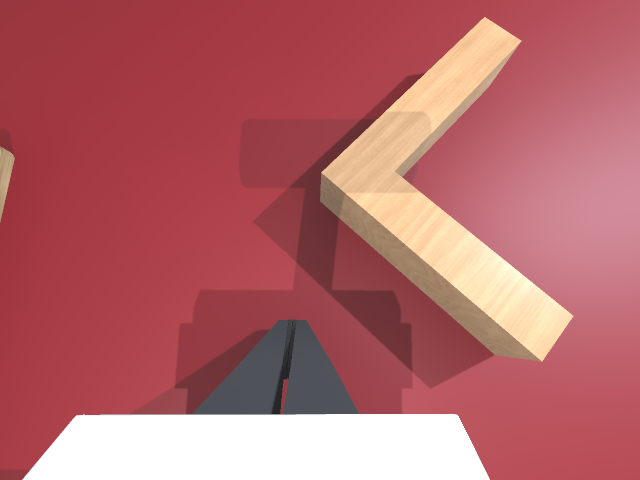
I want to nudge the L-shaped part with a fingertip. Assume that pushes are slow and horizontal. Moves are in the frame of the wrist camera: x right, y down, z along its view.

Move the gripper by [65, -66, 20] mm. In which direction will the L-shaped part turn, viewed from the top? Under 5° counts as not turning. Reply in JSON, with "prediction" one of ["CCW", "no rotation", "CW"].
{"prediction": "no rotation"}

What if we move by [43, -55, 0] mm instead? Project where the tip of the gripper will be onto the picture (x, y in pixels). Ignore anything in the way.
[386, 203]
